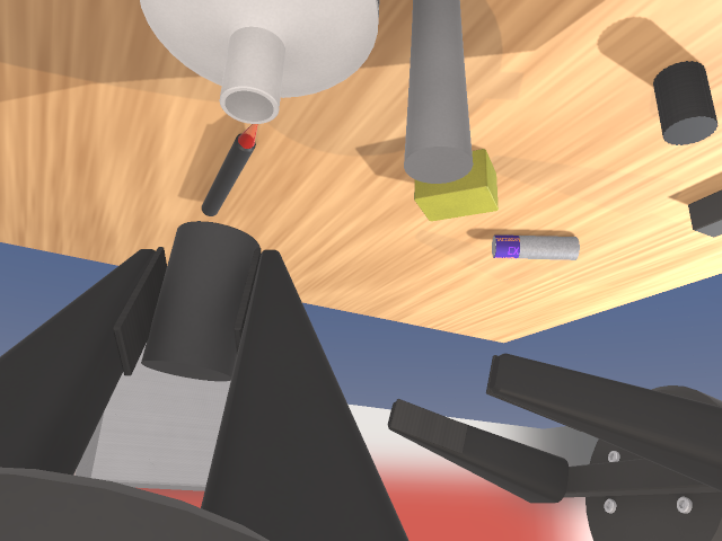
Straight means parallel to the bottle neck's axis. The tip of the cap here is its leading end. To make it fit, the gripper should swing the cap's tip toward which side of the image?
Left
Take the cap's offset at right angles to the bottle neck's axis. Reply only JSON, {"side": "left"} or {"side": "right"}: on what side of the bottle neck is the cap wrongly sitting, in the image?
{"side": "left"}
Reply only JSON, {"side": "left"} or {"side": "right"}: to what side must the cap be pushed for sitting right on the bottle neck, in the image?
{"side": "right"}
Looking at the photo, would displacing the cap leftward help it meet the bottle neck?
No
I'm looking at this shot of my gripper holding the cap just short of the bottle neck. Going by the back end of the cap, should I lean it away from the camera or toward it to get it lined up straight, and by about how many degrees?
Toward the camera, 3°
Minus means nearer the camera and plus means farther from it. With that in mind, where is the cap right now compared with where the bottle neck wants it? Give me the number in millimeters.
+1.6 mm
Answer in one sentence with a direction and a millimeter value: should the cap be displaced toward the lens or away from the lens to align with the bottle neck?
It should be displaced 1.6 mm toward the lens.
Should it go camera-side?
Yes.
